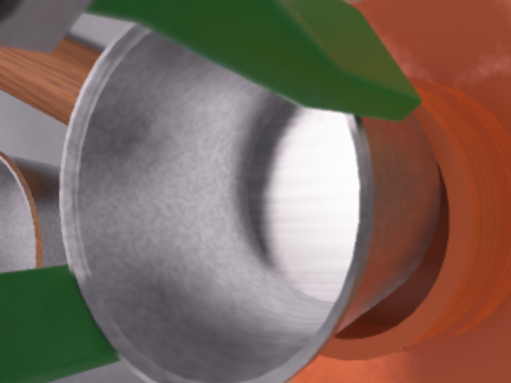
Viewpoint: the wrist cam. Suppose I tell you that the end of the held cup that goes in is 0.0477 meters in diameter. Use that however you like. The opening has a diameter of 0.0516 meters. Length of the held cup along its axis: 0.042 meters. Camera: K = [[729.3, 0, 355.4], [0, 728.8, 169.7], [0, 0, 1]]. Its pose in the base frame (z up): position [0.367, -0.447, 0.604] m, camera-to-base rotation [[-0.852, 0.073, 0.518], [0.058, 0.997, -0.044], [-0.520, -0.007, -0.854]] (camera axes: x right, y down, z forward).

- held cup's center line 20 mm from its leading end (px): [277, 193]

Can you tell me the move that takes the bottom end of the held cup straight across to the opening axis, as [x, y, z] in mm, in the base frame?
[0.9, 5.1, 0.0]

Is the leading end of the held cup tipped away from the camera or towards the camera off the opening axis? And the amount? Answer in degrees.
0°
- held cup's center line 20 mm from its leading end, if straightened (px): [277, 193]

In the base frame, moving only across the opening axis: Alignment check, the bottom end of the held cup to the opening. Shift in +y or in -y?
+y

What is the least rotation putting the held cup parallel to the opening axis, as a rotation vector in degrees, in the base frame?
[0, 0, 0]

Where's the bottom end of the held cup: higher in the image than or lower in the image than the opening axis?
higher

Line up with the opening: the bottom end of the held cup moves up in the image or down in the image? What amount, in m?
0.0051 m down
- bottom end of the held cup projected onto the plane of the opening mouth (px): [339, 191]
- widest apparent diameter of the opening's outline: 245 px
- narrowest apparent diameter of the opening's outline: 205 px

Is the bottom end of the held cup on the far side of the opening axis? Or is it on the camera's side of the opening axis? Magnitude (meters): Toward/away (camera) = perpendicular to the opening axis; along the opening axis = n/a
0.0009 m to the camera's side

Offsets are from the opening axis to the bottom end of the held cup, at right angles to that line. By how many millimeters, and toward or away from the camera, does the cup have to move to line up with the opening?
0.9 mm away from the camera.
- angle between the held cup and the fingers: 0°

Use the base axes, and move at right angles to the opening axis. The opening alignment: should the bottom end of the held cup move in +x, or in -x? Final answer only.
+x
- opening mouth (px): [337, 216]

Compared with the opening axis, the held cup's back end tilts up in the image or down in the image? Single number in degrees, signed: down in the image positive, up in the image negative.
0
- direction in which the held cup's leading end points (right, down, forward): [0.52, 0.01, 0.85]
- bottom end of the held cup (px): [335, 191]
